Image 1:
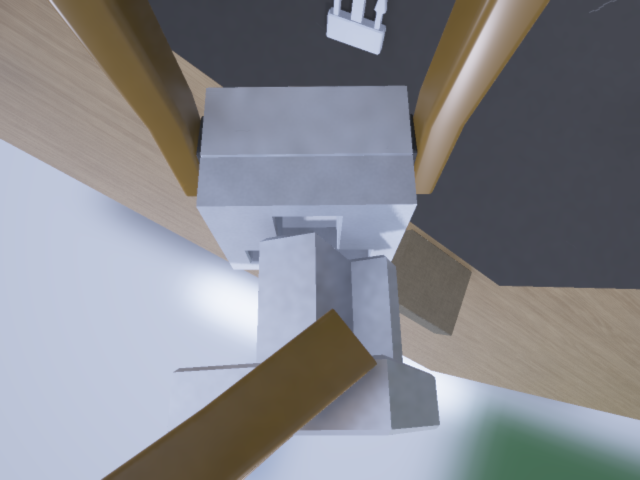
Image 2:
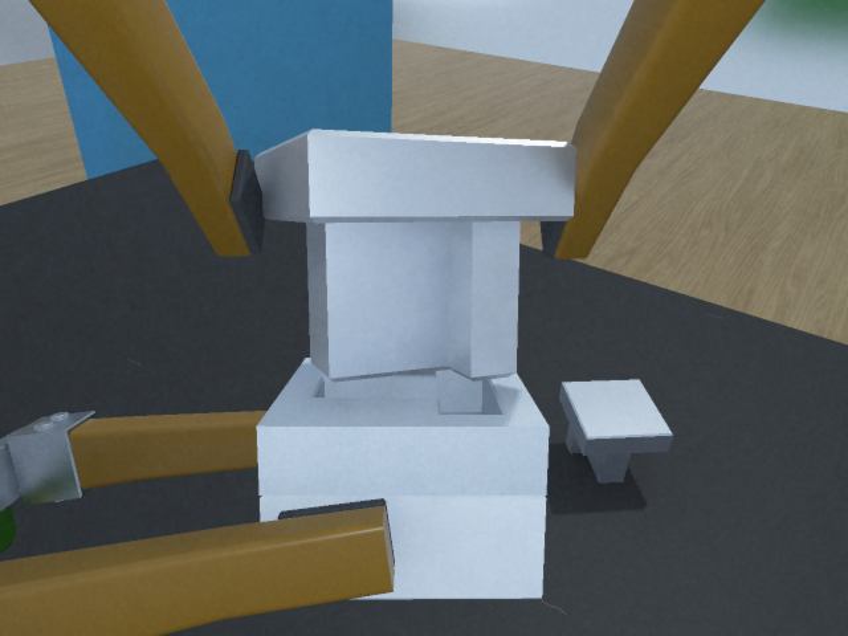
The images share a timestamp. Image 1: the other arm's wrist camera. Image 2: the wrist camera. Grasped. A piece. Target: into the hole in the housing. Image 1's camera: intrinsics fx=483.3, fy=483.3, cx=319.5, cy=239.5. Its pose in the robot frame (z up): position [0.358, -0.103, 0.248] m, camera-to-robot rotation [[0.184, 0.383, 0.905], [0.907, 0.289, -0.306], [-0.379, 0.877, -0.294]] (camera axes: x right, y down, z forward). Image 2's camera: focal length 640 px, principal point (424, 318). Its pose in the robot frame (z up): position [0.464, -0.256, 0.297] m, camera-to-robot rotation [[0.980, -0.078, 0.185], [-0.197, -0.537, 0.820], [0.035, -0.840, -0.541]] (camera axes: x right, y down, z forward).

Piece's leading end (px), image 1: (315, 254)
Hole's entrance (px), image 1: (309, 242)
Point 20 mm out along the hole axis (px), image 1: (309, 311)
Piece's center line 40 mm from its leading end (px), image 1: (317, 402)
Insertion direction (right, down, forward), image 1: [-0.01, -0.94, 0.34]
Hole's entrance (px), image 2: (405, 386)
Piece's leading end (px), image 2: (400, 366)
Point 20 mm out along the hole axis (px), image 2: (405, 295)
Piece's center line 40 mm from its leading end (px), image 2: (399, 182)
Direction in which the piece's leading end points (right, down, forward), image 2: [0.00, 0.99, 0.17]
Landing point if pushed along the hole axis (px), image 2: (400, 383)
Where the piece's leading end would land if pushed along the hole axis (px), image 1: (315, 241)
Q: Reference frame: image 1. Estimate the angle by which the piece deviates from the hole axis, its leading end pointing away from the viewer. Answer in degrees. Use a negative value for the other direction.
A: 0
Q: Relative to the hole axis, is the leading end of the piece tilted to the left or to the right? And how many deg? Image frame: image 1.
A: 0 degrees
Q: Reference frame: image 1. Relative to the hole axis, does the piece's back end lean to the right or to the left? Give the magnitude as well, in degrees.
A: 0 degrees
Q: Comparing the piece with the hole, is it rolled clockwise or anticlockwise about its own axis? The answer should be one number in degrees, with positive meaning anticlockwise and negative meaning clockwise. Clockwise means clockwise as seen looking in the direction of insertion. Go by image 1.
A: +23
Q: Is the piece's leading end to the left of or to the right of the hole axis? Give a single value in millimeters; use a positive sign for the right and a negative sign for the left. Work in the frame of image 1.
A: +1.9
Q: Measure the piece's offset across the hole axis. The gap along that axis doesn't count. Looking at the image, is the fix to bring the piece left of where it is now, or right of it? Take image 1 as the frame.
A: The fix is to bring it left.
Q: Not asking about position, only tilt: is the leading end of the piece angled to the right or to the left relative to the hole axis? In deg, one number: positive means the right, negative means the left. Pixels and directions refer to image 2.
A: 0
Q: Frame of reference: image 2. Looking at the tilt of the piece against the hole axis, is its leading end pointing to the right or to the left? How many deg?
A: 0 degrees
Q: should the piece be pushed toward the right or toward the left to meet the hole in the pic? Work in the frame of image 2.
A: toward the right
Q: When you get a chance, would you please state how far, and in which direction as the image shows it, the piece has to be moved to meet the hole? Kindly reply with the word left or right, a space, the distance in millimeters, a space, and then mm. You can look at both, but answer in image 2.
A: right 1.0 mm
